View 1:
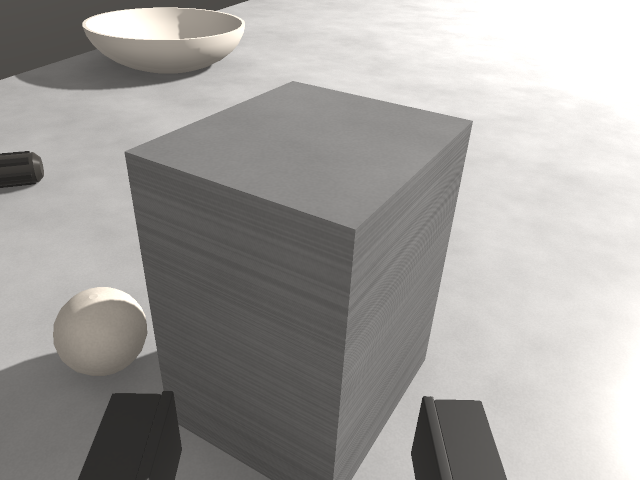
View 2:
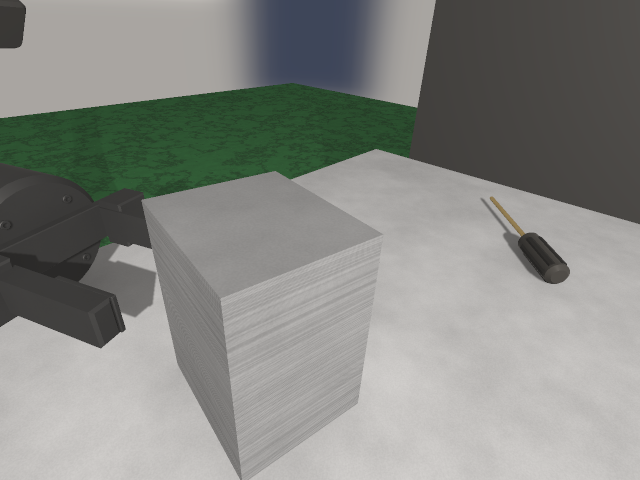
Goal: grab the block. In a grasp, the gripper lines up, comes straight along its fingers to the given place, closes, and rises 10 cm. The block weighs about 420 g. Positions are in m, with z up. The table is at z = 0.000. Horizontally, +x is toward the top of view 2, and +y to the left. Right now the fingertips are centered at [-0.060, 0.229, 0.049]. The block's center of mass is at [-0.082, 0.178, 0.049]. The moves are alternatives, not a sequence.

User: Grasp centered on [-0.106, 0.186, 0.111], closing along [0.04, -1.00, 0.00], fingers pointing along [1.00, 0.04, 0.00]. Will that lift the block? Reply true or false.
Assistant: false

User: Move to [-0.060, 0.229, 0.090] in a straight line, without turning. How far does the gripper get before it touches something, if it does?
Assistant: All the way
